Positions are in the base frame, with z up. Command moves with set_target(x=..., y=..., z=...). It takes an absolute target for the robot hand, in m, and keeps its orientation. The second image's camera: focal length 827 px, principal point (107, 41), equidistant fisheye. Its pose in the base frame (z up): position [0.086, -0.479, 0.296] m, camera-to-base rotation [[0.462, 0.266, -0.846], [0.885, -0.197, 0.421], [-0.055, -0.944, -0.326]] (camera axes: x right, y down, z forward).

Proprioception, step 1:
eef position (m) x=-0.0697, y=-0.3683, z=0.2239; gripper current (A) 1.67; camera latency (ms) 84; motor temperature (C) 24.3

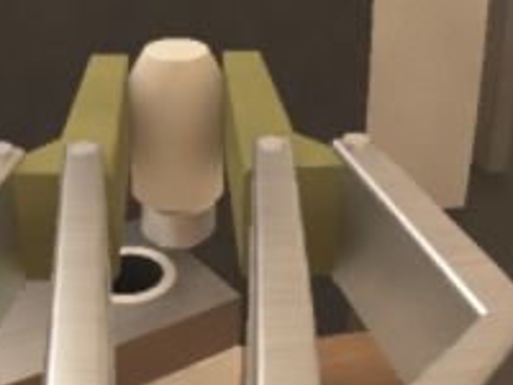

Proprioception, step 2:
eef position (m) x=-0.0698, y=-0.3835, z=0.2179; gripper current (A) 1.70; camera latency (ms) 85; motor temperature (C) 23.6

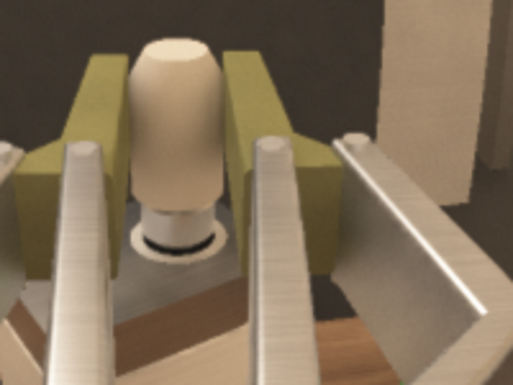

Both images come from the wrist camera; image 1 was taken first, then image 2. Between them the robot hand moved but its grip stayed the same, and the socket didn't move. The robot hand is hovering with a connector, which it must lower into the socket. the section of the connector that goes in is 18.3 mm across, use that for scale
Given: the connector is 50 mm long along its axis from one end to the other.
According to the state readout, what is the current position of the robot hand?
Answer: x=-0.0698, y=-0.3835, z=0.2179
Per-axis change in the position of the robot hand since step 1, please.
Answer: x=-0.0001, y=-0.0152, z=-0.0060
